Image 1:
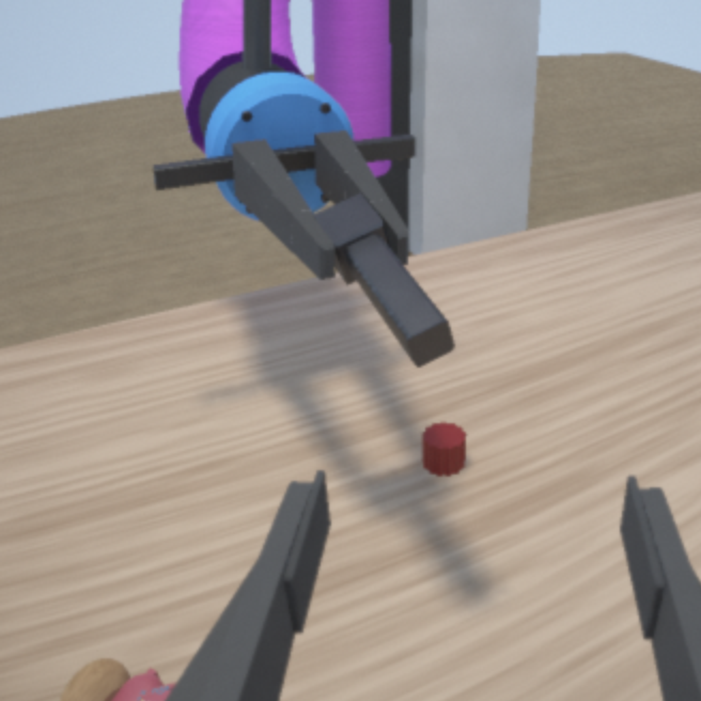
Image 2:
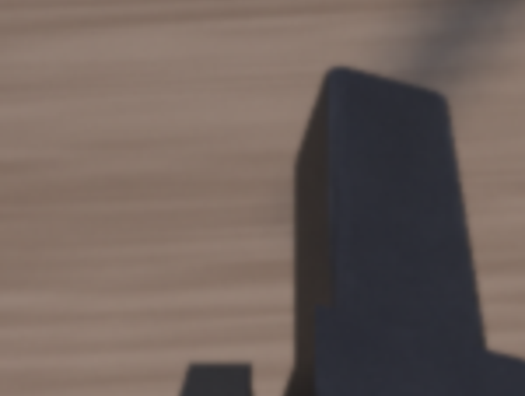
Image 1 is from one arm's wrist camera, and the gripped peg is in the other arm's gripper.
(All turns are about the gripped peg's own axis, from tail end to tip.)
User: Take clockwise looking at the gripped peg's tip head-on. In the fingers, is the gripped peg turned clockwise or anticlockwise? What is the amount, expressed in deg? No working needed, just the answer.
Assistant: Anticlockwise, 17 degrees

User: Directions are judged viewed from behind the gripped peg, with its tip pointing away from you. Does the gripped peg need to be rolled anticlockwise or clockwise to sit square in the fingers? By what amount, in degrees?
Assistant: Anticlockwise, 17 degrees

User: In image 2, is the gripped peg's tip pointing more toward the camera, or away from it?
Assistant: Away
